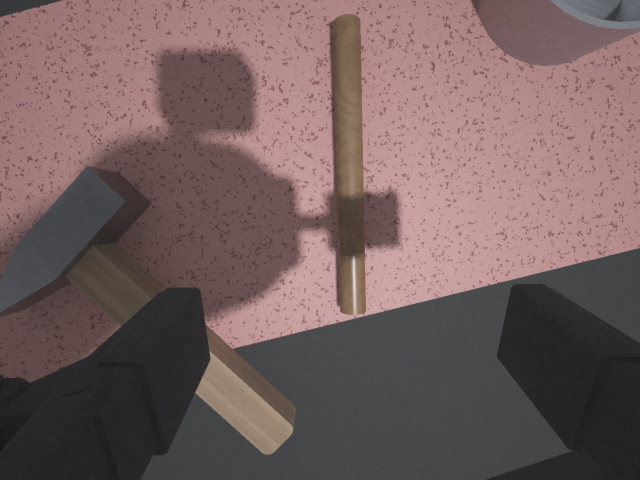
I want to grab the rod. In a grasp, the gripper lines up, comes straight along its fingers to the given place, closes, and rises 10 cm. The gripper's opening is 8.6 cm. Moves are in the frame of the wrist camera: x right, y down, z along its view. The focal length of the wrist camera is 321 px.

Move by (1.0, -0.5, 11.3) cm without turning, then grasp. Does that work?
No

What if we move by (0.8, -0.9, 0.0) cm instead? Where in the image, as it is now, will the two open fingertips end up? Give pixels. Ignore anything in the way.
(232, 294) and (528, 290)

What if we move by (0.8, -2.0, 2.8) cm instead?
(252, 253) and (481, 251)

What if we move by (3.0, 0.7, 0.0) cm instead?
(310, 348) and (606, 345)

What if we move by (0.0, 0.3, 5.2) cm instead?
(247, 300) and (437, 298)
